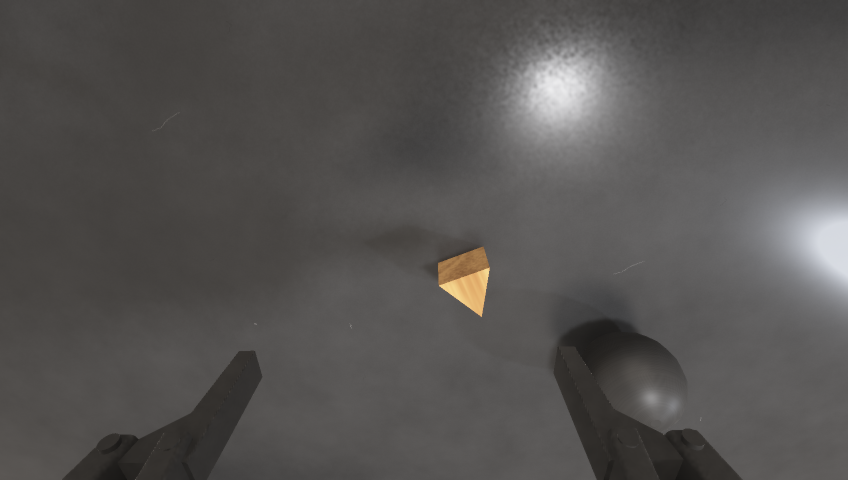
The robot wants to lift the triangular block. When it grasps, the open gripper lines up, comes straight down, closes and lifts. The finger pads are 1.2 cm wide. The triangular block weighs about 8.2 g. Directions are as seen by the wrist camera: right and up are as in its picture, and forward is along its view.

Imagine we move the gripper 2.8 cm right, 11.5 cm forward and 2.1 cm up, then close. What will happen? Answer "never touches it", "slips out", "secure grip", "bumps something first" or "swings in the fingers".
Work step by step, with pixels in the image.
Open fingertips: [382, 271] and [535, 268]
Their height above the table: 0.7 cm
Way in: clear.
The fingers overlap it by 2.1 cm from their tips.
Width at the pads: 2.8 cm
Once gripped, the pads press on it head-on.
Weight: about 8.2 g
Center of mass: [467, 278], 0.5 cm horizontally from the middle of where it's gripped
The pads can hold that.
Answer: secure grip

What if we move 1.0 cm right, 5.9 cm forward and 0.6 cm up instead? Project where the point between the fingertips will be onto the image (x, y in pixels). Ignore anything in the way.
[431, 311]

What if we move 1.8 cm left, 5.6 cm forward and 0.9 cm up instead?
[374, 306]

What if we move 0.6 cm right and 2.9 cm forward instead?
[423, 339]

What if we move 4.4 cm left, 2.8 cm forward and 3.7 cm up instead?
[300, 249]
